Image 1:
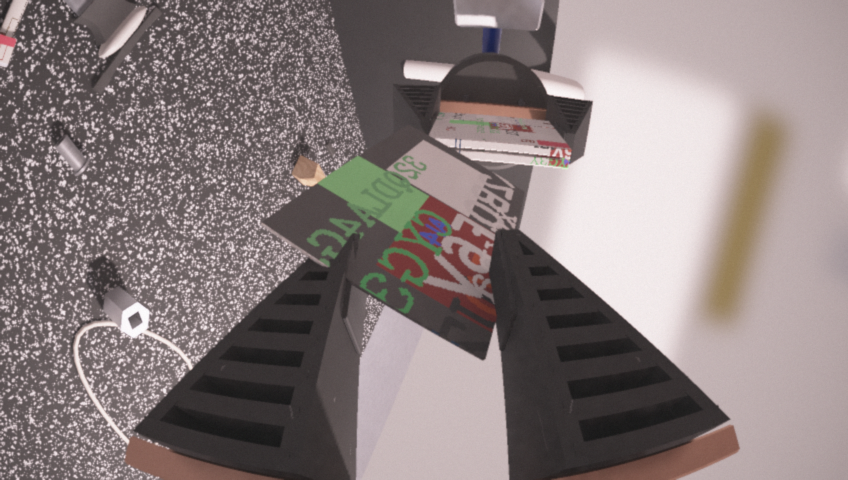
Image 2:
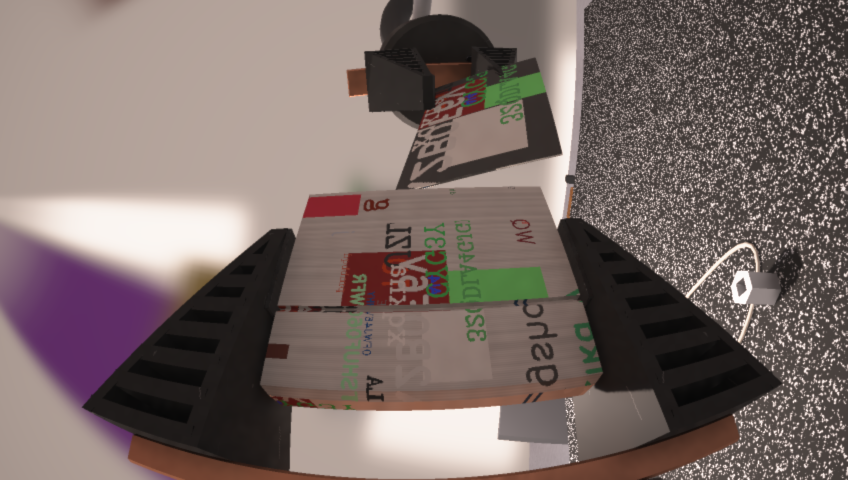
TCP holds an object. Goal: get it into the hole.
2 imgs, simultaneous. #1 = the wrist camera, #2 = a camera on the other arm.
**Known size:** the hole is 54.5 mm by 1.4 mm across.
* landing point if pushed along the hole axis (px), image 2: (477, 198)
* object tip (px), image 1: (466, 157)
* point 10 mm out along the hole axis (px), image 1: (501, 160)
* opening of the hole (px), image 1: (500, 152)

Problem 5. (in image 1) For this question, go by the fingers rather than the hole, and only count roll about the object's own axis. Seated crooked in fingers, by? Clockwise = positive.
+26°
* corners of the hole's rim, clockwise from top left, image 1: (438, 146), (559, 156), (559, 159), (438, 149)
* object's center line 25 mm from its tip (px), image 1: (449, 179)
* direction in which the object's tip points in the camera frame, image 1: [0.33, -0.50, 0.80]
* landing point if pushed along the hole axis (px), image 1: (467, 149)
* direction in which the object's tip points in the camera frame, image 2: [-0.17, 0.73, -0.66]

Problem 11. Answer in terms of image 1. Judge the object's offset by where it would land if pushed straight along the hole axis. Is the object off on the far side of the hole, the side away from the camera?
No
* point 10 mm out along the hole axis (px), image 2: (424, 178)

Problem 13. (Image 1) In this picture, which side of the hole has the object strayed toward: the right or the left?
It has strayed toward the left.

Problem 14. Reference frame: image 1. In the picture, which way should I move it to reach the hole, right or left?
right

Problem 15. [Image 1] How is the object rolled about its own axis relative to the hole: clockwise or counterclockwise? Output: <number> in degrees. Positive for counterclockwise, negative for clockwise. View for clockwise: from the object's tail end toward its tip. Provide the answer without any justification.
-24

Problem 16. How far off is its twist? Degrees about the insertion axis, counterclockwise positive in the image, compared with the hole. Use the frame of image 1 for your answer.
-24
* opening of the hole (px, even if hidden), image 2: (425, 200)
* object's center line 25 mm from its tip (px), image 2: (477, 132)

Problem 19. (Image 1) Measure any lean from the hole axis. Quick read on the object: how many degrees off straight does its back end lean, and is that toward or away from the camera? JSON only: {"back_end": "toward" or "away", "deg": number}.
{"back_end": "toward", "deg": 2}

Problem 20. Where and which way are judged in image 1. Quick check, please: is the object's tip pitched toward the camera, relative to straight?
No

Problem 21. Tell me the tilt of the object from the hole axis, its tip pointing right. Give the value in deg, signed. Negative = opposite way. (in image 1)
11

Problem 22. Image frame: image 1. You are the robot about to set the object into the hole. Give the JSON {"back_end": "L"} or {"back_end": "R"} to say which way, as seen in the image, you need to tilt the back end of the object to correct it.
{"back_end": "R"}
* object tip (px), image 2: (472, 175)

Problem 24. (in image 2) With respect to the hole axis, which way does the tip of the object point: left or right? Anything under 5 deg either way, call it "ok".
left

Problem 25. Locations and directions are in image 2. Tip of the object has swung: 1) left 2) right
1
